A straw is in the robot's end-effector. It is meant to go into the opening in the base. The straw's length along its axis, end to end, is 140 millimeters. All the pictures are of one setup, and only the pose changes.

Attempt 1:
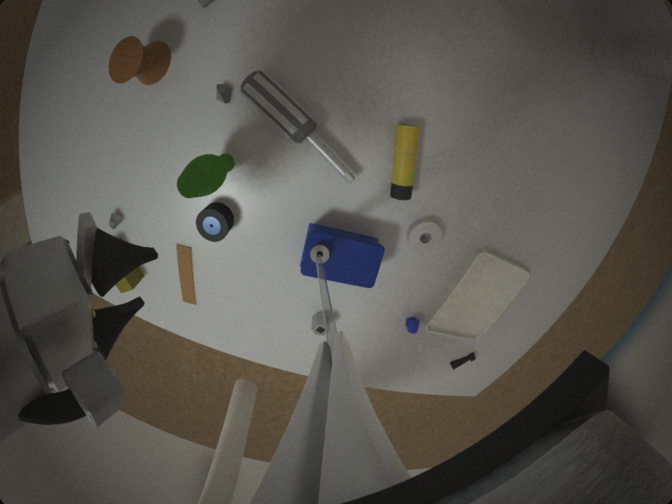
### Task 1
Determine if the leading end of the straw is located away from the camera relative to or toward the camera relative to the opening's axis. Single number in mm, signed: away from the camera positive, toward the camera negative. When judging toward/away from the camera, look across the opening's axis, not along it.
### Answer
-0.6
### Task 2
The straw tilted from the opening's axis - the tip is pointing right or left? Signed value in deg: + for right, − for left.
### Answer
-1.7
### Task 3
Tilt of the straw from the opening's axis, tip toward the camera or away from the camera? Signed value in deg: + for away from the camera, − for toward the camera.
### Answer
-1.7
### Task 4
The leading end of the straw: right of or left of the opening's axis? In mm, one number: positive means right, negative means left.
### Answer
-1.4

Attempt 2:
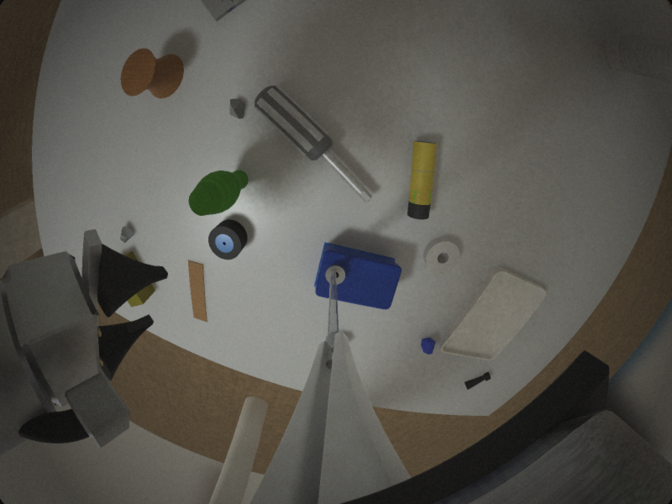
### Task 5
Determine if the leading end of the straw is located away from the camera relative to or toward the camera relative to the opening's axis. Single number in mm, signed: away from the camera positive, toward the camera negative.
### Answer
-1.6
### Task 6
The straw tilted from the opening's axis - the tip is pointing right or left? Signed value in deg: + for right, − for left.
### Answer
1.2
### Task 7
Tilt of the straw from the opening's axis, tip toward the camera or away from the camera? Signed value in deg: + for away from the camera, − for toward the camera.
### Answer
2.1
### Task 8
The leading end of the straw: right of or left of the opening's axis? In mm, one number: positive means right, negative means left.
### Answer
-1.8

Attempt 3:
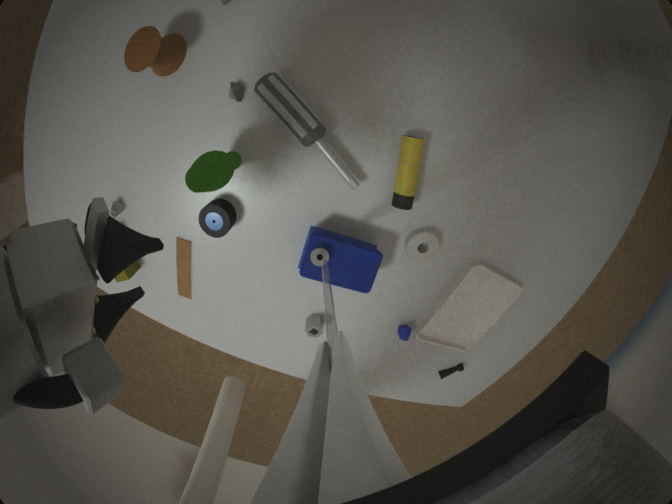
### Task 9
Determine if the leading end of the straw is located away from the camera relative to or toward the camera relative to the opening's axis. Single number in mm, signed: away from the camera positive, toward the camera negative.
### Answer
1.0
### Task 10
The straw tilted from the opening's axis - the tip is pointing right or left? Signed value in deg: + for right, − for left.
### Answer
1.1
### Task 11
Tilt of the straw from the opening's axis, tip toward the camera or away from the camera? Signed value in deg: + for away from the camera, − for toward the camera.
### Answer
0.0
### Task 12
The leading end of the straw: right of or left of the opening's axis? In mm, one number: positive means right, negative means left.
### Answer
3.4
